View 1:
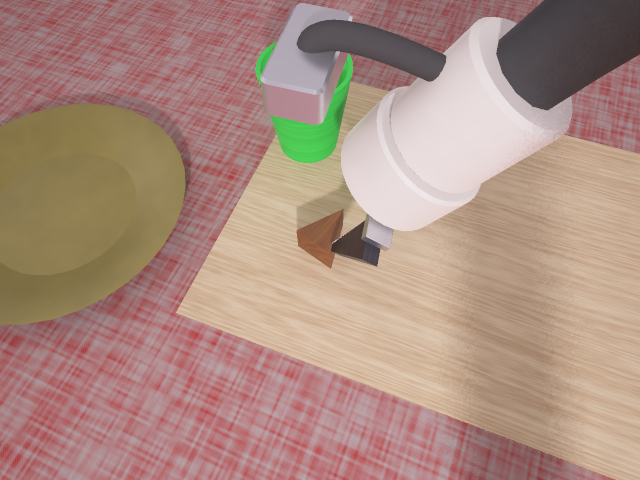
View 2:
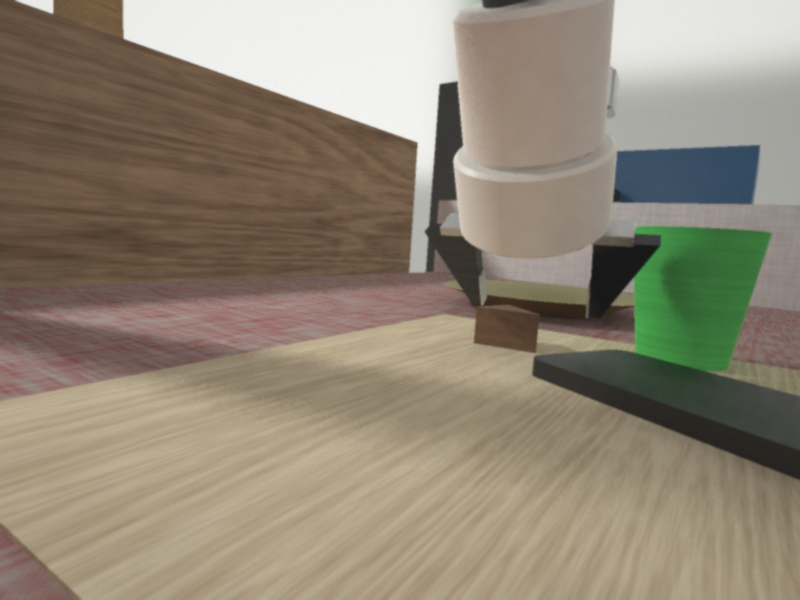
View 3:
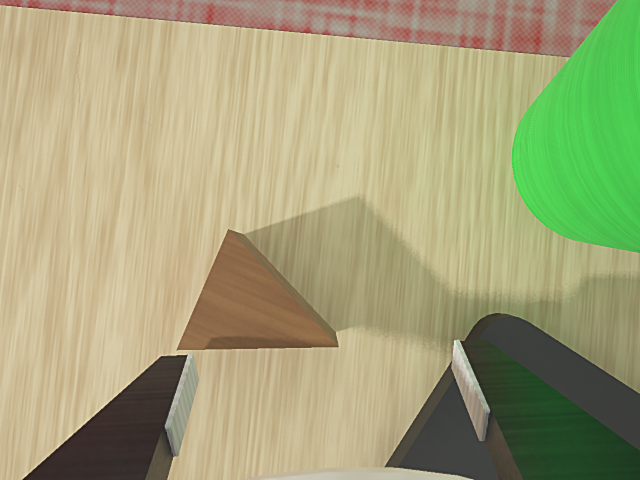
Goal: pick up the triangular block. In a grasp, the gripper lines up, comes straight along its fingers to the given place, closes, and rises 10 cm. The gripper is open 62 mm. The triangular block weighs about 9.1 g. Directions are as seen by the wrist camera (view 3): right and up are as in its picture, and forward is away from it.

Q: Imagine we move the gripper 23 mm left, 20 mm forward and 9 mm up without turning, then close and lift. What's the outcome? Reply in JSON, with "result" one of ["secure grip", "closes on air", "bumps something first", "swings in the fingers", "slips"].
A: {"result": "secure grip"}

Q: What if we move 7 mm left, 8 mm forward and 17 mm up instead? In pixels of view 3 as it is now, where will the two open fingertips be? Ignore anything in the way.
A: [175, 292] and [415, 280]

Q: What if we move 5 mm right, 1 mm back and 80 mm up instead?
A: [217, 33] and [475, 21]

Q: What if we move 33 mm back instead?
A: [147, 416] and [505, 398]

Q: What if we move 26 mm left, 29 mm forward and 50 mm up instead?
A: [136, 175] and [340, 165]
